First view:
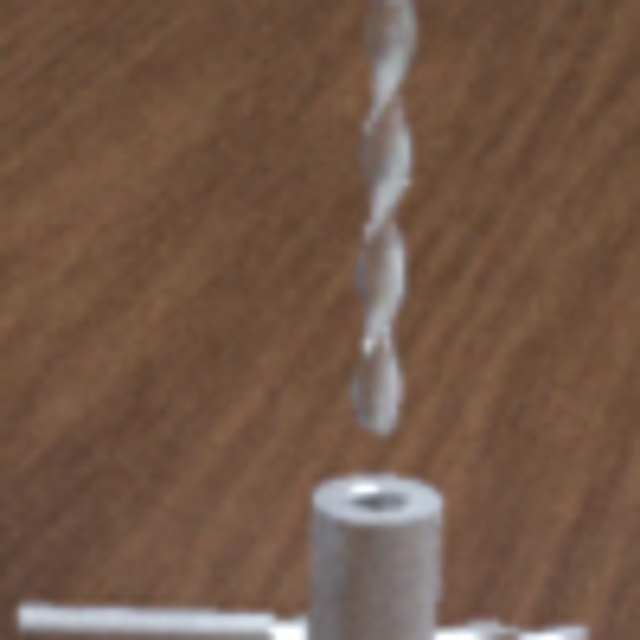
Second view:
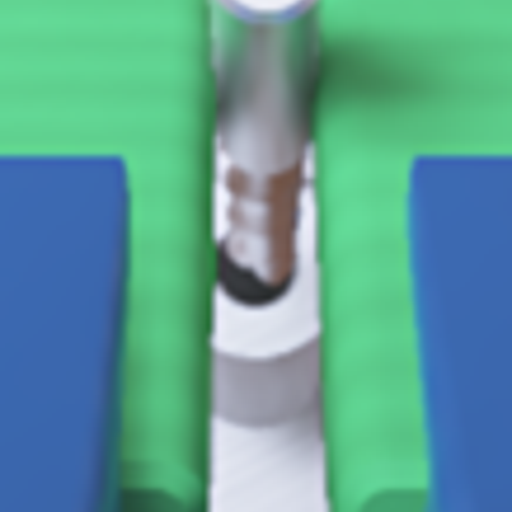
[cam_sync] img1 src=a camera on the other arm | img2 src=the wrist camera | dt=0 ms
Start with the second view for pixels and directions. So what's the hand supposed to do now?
It's lined up and straight, so slide it straight in.
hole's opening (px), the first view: (376, 499)
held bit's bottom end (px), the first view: (374, 424)
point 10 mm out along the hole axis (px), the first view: (381, 367)
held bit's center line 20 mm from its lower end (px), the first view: (384, 153)
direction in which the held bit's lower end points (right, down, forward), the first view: [-0.05, 0.95, 0.30]
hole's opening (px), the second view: (255, 264)
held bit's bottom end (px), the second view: (263, 251)
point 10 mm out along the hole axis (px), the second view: (256, 234)
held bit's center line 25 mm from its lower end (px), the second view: (264, 159)
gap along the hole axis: 5.6 mm
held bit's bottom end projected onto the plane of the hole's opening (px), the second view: (262, 267)
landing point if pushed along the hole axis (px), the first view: (371, 498)
